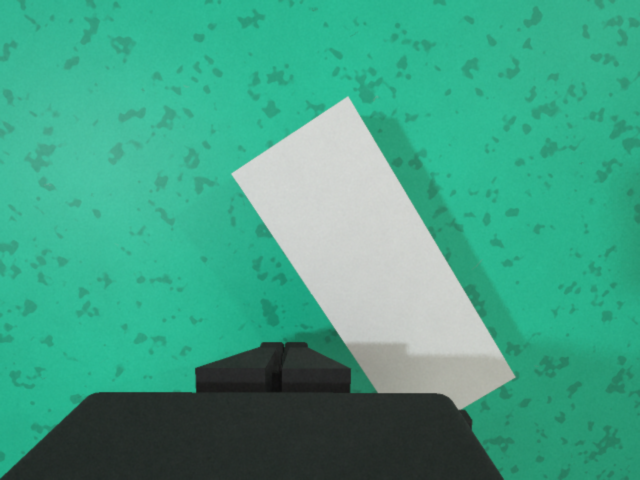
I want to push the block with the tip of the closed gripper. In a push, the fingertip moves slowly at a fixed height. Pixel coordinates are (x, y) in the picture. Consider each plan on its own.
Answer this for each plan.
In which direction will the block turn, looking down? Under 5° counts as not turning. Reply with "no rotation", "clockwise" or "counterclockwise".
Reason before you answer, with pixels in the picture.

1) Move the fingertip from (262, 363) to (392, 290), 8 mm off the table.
Center of mass: (373, 271)
Looking along the push, its line passes 14 mm right of the center of mass.
Pushing on the right turns it counterclockwise.
Answer: counterclockwise

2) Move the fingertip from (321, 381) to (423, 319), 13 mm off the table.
Center of mass: (373, 271)
Looking along the push, its line passes 30 mm right of the center of mass.
Pushing on the right turns it counterclockwise.
Answer: counterclockwise

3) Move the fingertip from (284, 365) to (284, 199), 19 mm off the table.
Center of mass: (373, 271)
Looking along the push, its line passes 36 mm left of the center of mass.
Pushing on the left turns it clockwise.
Answer: clockwise

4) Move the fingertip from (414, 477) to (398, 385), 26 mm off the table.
Center of mass: (373, 271)
The line of the push goes through the center of mass.
That leaves almost no lever to turn it.
Answer: no rotation

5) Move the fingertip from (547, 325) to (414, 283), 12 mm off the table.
Center of mass: (373, 271)
The line of the push goes through the center of mass.
The fingertip meets that side 51° from head-on, so it slides along it, and the force ends up left of the center of mass.
That turns it clockwise.
Answer: clockwise

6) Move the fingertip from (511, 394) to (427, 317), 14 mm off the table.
Center of mass: (373, 271)
Looking along the push, its line passes 1 mm right of the center of mass.
That leaves almost no lever to turn it.
Answer: no rotation
